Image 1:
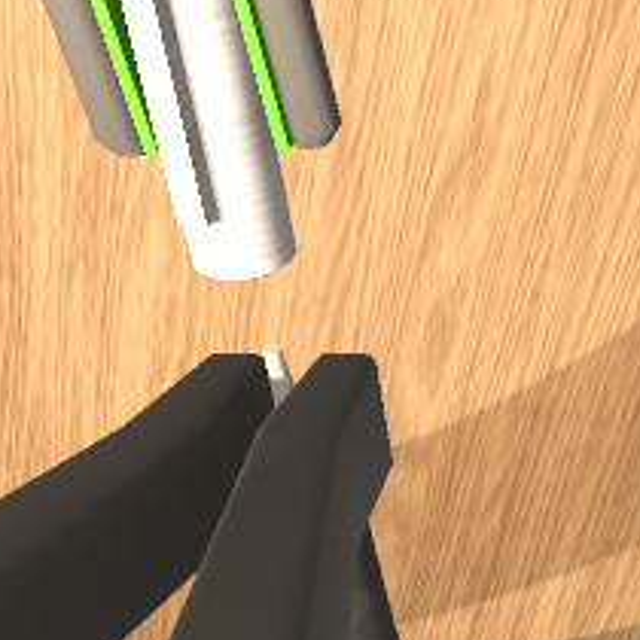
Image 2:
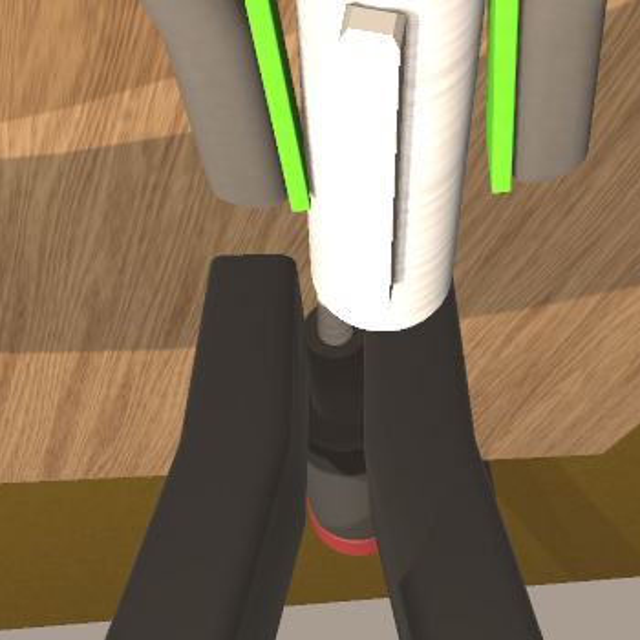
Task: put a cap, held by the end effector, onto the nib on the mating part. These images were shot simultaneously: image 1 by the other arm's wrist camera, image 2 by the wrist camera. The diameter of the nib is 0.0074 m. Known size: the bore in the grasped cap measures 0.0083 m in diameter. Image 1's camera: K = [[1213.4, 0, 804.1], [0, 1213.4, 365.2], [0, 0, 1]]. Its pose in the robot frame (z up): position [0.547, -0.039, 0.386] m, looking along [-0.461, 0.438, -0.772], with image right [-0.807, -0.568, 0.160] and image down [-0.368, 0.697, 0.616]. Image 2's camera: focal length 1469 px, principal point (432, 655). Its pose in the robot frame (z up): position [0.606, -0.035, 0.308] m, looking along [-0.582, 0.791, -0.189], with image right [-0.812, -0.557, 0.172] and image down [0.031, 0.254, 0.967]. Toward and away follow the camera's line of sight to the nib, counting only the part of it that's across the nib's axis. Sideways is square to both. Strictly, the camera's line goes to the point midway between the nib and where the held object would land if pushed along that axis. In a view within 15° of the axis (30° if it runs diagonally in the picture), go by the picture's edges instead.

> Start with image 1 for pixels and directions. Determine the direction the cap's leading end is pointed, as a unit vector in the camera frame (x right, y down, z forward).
[-0.06, 0.83, 0.56]

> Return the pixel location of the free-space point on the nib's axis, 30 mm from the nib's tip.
(215, 149)

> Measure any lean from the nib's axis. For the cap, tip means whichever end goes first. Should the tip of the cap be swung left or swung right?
It should be swung right.

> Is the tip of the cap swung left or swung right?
It's swung left.

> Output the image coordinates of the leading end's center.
(246, 257)

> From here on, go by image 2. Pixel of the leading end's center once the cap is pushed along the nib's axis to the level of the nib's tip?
(388, 382)

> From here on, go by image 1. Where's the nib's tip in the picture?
(272, 349)

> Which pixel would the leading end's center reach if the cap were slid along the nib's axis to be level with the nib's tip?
(286, 398)

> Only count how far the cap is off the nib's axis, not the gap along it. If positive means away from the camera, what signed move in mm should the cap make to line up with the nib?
+12.7 mm

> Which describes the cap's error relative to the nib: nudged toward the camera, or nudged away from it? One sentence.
It's nudged toward the camera.

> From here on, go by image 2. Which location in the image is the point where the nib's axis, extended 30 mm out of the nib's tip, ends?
(303, 81)

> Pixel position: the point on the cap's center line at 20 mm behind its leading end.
(386, 117)

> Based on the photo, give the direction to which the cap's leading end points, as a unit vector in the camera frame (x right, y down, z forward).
[-0.05, 0.27, 0.96]

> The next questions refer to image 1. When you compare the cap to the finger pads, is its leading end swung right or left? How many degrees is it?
5° left

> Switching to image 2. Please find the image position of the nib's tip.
(328, 276)

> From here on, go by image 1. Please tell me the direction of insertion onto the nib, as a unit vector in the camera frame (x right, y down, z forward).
[-0.02, 0.82, 0.57]

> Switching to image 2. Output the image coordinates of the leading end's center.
(382, 269)

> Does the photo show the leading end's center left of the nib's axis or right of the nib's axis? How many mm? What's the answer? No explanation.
4.8 mm right

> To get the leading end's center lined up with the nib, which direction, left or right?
left

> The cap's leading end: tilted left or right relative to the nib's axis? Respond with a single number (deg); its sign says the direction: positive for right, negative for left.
-3

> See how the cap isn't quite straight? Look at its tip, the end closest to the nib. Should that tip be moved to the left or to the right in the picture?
Right
